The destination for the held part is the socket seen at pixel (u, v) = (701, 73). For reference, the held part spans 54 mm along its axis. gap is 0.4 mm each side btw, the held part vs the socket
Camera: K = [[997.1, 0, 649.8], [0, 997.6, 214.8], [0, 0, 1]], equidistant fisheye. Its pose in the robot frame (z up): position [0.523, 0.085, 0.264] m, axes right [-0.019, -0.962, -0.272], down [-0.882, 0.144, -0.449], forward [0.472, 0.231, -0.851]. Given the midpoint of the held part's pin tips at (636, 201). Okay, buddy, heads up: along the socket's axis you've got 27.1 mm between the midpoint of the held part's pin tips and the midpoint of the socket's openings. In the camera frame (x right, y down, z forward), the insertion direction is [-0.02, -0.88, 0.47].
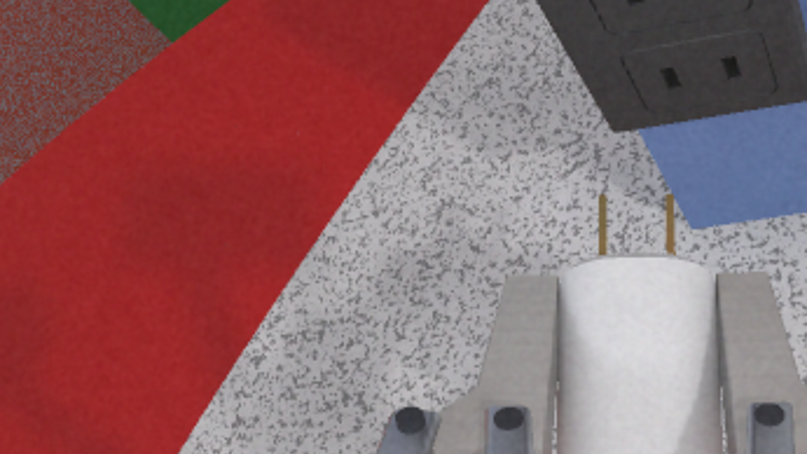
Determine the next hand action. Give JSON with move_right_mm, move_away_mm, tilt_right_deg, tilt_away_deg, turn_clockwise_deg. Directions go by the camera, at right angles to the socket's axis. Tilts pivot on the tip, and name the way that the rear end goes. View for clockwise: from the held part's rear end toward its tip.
{"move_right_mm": 13.8, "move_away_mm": -3.6, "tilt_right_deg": 0, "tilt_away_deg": 0, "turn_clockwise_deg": -16}
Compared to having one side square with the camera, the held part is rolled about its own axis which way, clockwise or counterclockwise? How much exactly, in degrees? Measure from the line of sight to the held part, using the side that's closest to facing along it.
0°
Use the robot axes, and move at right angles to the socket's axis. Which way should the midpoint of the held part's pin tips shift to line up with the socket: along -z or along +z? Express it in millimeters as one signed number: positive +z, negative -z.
0
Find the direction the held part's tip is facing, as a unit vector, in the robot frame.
[1.00, 0.00, 0.00]
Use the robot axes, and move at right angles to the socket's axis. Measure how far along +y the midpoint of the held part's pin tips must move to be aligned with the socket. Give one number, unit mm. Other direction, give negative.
-14
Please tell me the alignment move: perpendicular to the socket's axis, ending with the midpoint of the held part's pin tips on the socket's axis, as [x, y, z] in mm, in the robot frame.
[0.0, -14.2, 0.2]
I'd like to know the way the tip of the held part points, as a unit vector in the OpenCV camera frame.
[-0.02, -0.88, 0.47]
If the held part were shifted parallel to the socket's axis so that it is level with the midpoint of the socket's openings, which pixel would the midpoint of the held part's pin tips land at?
(634, 86)
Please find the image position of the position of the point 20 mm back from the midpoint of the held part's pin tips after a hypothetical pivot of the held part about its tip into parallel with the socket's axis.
(637, 296)
